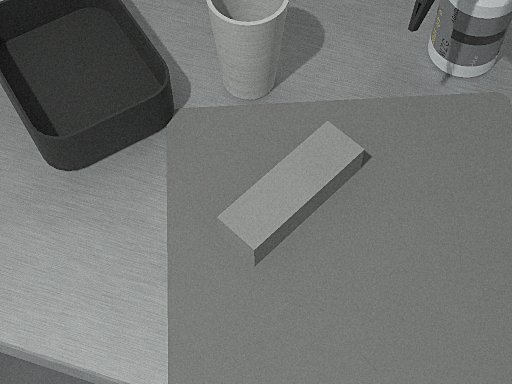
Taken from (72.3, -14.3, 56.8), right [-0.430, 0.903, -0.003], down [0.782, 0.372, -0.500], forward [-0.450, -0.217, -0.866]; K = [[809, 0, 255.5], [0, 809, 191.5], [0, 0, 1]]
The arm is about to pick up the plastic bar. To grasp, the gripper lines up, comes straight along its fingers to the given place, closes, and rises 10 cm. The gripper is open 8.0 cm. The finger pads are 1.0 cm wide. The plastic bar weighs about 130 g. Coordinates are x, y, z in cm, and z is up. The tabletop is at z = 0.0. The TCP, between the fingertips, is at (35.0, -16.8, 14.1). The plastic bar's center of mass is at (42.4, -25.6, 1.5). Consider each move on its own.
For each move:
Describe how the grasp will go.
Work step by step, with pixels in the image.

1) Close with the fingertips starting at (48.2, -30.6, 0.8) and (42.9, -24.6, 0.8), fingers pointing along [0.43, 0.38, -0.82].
Open fingertips: (202, 230) and (300, 205)
Their height above the table: 0.8 cm
Way in: a finger hits the plastic bar at (297, 170).
Answer: A finger hits the plastic bar on the way in.

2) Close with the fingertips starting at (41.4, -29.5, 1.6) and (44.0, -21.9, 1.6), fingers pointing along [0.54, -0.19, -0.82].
Open fingertips: (252, 163) and (326, 225)
Their height above the table: 1.6 cm
Way in: clear.
The fingers overlap it by 2.1 cm from their tips.
Width at the pads: 3.8 cm
Once gripped, the pads press on it head-on.
Weight: about 130 g
Center of mass: (291, 192)
The pads can hold that.
Answer: It's held firmly, and lifts cleanly.

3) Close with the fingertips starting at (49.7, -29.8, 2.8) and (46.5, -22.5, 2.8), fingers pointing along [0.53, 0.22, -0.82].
Open fingertips: (200, 238) and (307, 242)
Their height above the table: 2.8 cm
Way in: clear.
The fingers overlap it by 0.6 cm from their tips.
They meet a corner or a slope.
That's too steep for friction to hold.
Answer: It slips out of the fingers as they lift.

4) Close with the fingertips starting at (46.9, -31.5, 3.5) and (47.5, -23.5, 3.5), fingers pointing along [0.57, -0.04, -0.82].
Open fingertips: (197, 196) and (289, 243)
Their height above the table: 3.5 cm
Way in: clear.
Between the pads: nothing. They close 0.3 cm short of it.
Answer: The fingers miss it, and close on air.

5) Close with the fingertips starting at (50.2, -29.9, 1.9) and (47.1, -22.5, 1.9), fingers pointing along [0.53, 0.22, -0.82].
Open fingertips: (197, 248) and (303, 252)
Their height above the table: 1.9 cm
Way in: clear.
The fingers overlap it by 1.6 cm from their tips.
They meet a corner or a slope.
That's too steep for friction to hold.
Answer: It slips out of the fingers as they lift.

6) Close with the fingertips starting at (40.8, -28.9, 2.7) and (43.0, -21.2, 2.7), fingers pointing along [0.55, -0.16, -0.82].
Open fingertips: (262, 152) and (341, 211)
Their height above the table: 2.7 cm
Way in: clear.
The fingers overlap it by 0.6 cm from their tips.
Width at the pads: 3.9 cm
Once gripped, the pads press on it about 5° from head-on.
Weight: about 130 g
Center of mass: (291, 192)
The pads can hold that.
Answer: It's held firmly, and lifts cleanly.

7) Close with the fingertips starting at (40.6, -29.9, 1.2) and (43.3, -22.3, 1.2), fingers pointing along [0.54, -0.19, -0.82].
Open fingertips: (252, 157) and (325, 218)
Their height above the table: 1.2 cm
Way in: clear.
The fingers overlap it by 2.5 cm from their tips.
Width at the pads: 3.9 cm
Once gripped, the pads press on it head-on.
Weight: about 130 g
Center of mass: (291, 192)
The pads can hold that.
Answer: It's held firmly, and lifts cleanly.

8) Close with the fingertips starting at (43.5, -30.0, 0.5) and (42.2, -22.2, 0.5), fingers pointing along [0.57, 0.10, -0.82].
Open fingertips: (235, 188) and (332, 212)
Their height above the table: 0.5 cm
Way in: a finger hits the cup at (248, 25).
Answer: A finger hits the cup on the way in.
